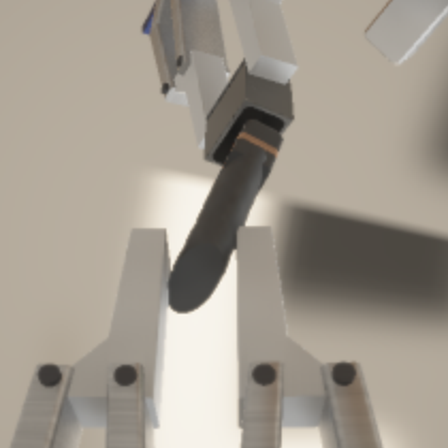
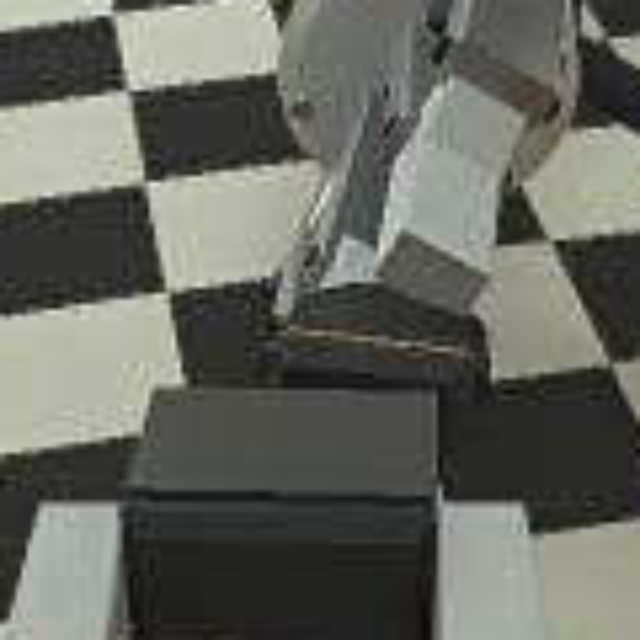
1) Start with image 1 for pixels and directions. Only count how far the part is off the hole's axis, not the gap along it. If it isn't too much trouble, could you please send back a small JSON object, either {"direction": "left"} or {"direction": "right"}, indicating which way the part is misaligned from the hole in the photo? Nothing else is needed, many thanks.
{"direction": "right"}
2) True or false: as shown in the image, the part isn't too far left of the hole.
True
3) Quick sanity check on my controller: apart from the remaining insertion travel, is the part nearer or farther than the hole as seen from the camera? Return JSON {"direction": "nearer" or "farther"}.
{"direction": "nearer"}
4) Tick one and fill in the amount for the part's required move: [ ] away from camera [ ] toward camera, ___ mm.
Away from camera, 6.6 mm
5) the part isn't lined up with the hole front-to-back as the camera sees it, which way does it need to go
back, away from the camera
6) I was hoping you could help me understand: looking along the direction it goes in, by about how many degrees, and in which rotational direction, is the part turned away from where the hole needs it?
5° counterclockwise
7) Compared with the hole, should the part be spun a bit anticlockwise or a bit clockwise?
clockwise
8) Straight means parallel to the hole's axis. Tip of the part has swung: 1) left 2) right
2
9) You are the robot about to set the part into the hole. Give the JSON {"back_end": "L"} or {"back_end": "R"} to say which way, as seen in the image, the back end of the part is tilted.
{"back_end": "L"}
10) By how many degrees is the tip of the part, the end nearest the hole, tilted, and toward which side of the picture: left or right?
14° to the right
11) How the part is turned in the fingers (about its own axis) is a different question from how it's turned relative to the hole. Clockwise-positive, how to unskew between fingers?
-24°
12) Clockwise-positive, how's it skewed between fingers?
+24°
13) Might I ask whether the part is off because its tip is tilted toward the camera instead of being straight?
No
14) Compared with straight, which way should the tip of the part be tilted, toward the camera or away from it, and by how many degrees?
Toward the camera, 10°
